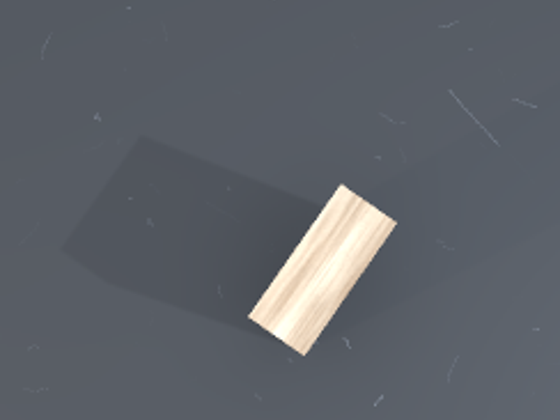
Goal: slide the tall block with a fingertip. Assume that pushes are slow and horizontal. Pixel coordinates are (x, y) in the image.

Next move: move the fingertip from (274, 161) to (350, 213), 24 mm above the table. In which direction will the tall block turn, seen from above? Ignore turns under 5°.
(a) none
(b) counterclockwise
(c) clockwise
c
